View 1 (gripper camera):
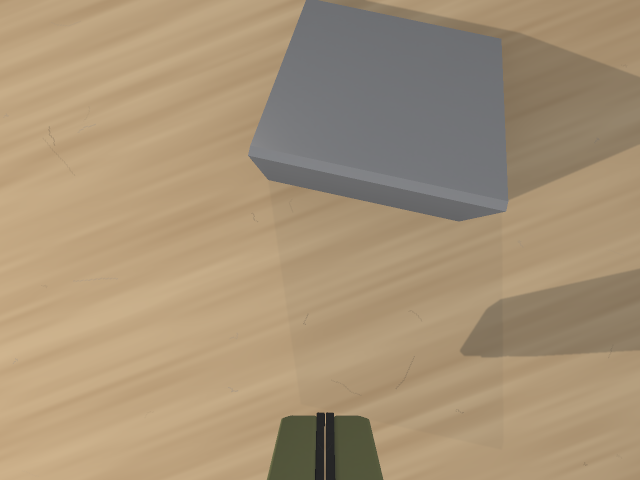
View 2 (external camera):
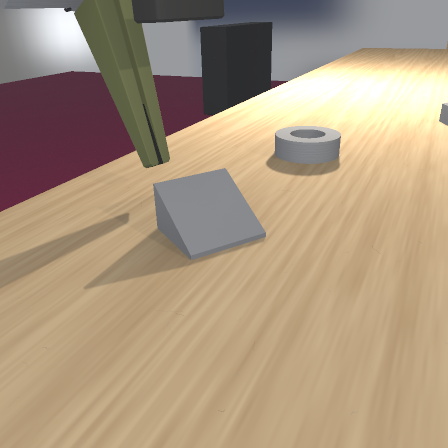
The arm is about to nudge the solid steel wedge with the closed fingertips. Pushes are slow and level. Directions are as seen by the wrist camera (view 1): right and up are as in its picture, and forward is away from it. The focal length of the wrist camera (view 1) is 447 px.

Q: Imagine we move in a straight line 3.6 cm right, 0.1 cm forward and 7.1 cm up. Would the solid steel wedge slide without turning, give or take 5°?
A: No

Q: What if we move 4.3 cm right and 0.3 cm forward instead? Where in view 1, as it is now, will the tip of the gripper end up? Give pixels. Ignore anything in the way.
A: (528, 426)

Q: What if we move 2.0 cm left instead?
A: (226, 432)
